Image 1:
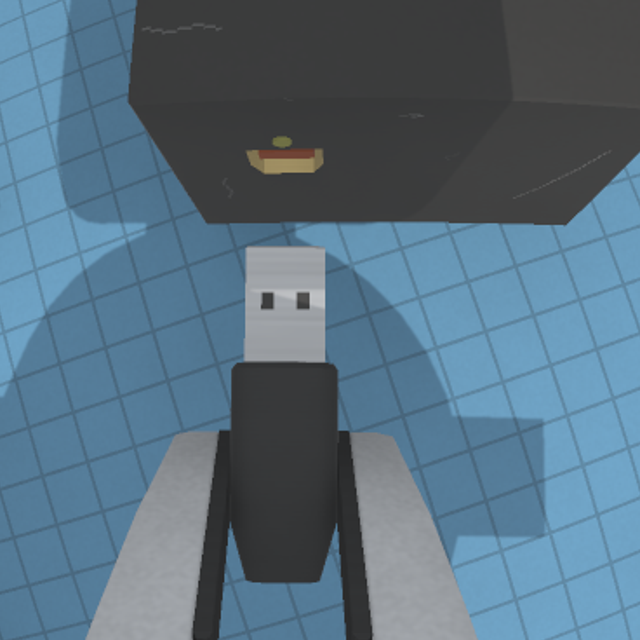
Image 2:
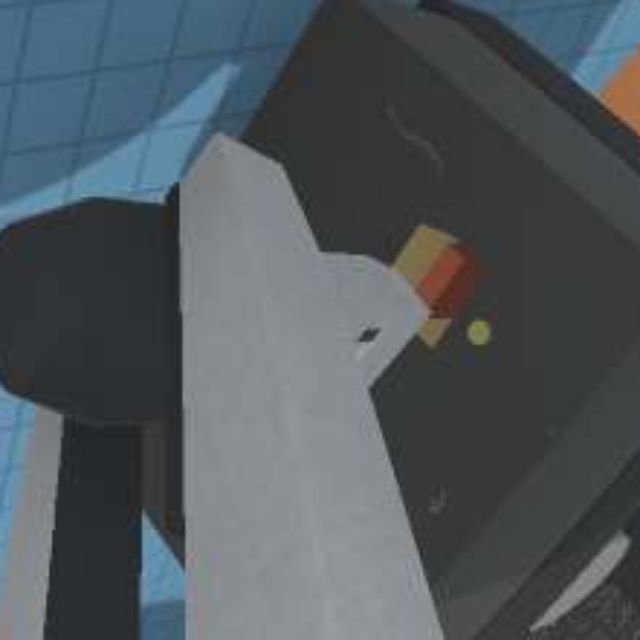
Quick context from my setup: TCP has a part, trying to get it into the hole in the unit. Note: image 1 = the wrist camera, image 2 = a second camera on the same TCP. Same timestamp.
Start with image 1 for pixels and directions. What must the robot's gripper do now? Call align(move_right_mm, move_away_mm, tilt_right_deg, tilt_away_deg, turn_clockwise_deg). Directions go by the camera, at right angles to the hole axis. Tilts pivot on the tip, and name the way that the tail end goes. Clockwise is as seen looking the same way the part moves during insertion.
align(0.0, 4.3, 0, 0, -4)

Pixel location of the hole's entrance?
(286, 161)

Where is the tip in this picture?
(285, 253)

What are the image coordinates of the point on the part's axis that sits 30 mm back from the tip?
(283, 541)

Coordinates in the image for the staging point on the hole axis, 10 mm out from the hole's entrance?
(285, 245)

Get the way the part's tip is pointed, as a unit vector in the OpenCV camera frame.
[0.01, -1.00, 0.09]

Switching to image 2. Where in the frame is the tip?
(374, 316)

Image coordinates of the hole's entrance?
(430, 280)

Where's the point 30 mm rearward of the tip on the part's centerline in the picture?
(62, 310)

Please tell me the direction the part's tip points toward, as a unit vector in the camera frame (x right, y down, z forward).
[0.73, 0.11, 0.68]

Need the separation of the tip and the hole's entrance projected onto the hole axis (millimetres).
12.0 mm

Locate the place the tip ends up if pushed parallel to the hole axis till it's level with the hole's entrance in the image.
(460, 316)

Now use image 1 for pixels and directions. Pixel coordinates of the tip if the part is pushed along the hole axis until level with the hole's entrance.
(286, 148)
